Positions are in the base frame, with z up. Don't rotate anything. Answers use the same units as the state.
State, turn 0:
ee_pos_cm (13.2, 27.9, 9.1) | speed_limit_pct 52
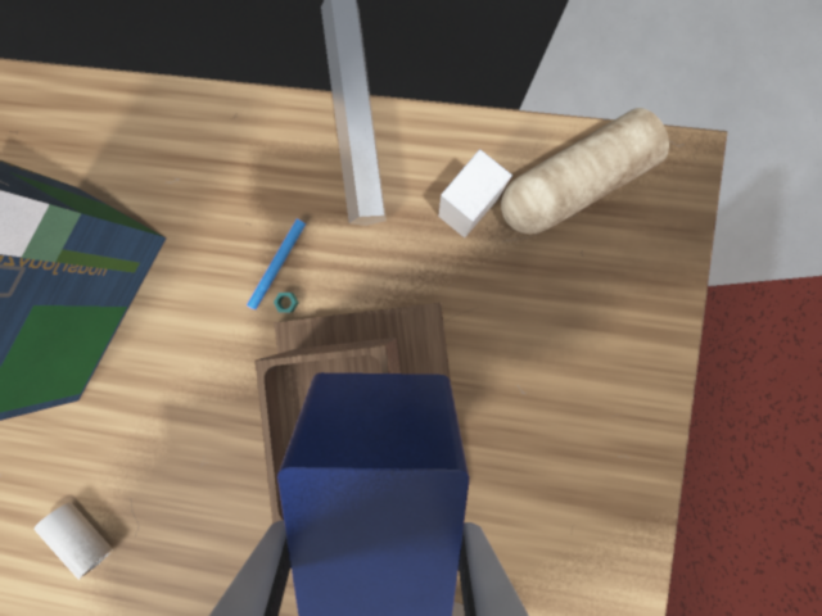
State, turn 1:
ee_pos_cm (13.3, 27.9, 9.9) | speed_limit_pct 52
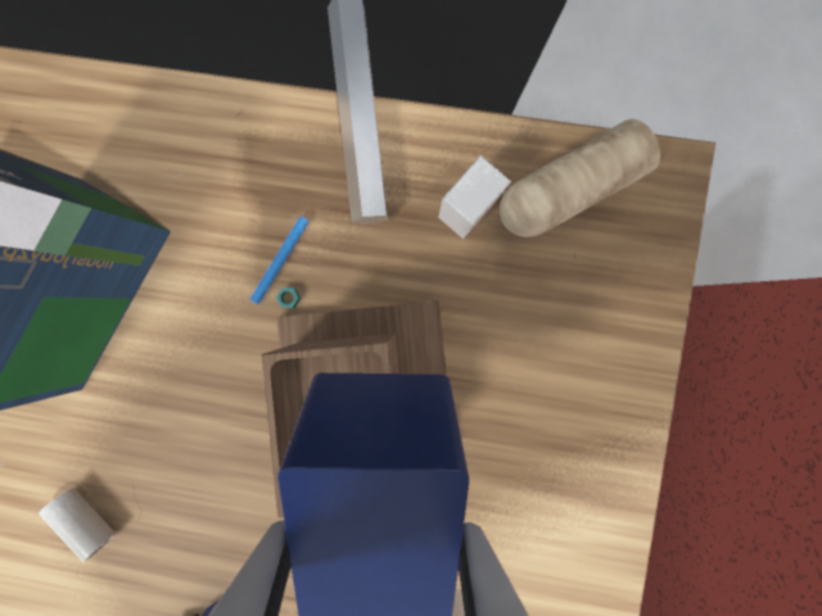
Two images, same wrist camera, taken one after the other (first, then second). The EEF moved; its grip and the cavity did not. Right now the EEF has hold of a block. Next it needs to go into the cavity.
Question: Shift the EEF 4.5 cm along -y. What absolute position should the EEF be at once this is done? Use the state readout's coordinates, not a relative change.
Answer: (13.3, 23.4, 9.9)
